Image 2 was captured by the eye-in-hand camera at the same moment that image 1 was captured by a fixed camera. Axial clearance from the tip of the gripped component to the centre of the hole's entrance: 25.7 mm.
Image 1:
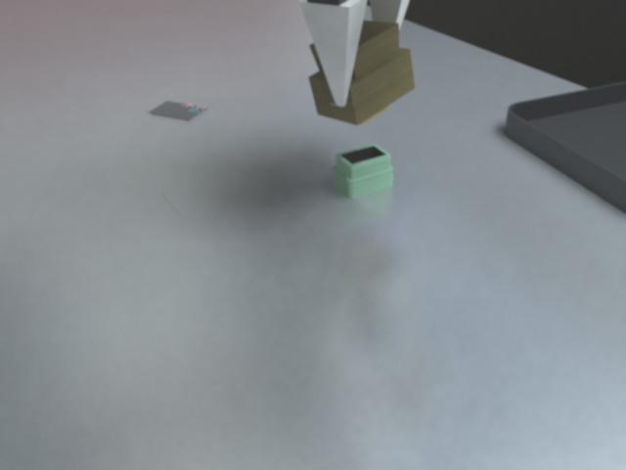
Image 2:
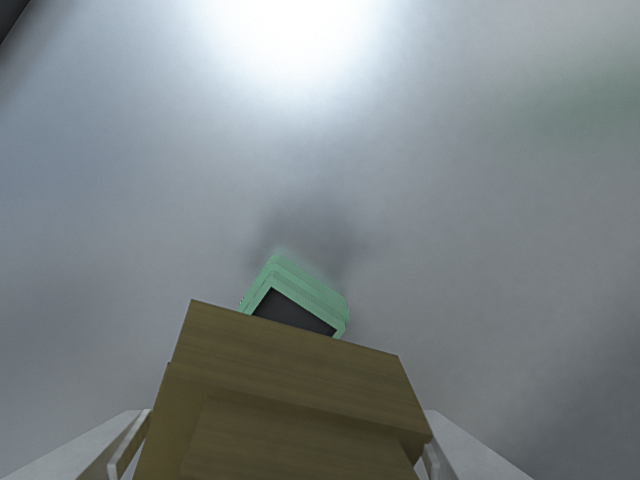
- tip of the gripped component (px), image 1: (368, 113)
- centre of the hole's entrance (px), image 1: (363, 154)
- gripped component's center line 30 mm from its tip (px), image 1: (359, 64)
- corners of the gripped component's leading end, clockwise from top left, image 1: (346, 120), (373, 103), (390, 107), (363, 124)
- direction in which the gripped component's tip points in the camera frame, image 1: [0.23, 0.78, 0.59]
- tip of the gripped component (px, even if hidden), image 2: (274, 364)
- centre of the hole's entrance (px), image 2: (291, 326)
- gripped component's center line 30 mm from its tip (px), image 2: (277, 471)
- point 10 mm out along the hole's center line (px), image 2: (289, 340)
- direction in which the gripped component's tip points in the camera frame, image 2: [-0.11, -0.40, 0.91]
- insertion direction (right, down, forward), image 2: [0.01, -0.24, 0.97]
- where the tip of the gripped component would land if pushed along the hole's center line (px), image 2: (283, 321)
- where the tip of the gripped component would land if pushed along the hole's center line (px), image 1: (367, 153)

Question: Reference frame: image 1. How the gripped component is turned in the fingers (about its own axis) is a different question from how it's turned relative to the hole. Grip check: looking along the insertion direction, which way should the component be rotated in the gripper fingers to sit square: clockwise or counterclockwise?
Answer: Counterclockwise

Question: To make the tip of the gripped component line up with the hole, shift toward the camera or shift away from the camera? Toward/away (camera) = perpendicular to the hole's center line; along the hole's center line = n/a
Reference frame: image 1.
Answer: toward

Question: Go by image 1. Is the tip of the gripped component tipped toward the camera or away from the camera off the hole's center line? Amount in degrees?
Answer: away, 3°

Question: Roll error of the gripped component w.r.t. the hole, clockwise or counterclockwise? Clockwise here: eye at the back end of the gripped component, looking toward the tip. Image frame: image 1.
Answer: counterclockwise

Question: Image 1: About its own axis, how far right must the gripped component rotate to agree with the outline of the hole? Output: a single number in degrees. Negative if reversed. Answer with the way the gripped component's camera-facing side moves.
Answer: -14

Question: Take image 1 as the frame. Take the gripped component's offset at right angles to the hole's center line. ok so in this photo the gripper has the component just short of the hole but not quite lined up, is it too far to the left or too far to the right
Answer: too far to the right

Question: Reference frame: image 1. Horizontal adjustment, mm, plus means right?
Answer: -2.3 mm
